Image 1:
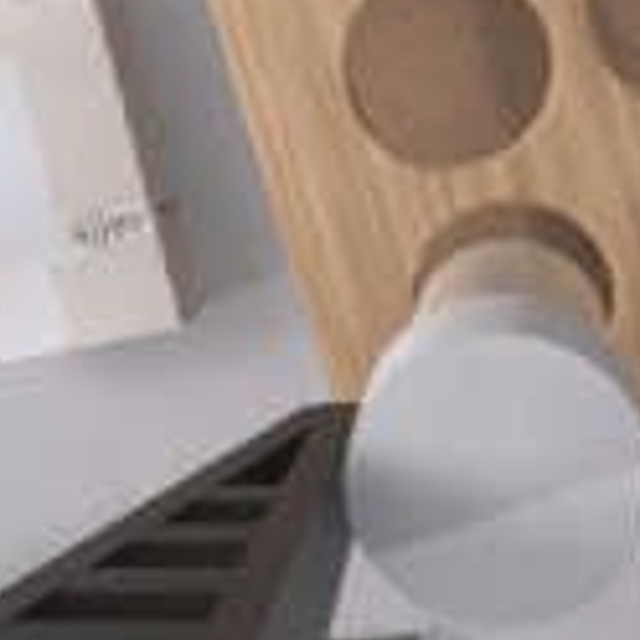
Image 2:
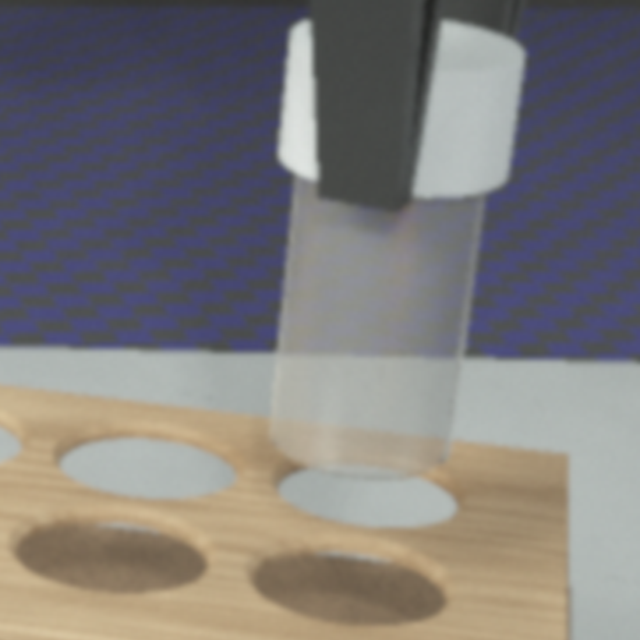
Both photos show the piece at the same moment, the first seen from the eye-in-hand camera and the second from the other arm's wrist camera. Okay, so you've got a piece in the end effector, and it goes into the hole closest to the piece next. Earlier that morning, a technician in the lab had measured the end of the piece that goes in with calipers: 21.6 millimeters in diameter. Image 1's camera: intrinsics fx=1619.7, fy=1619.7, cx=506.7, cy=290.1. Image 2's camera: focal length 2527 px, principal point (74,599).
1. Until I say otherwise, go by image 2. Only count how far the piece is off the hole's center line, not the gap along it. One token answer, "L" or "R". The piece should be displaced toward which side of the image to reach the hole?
R
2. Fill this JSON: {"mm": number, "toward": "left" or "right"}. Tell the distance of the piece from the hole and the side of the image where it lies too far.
{"mm": 0.9, "toward": "left"}
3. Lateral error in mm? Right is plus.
-0.9 mm
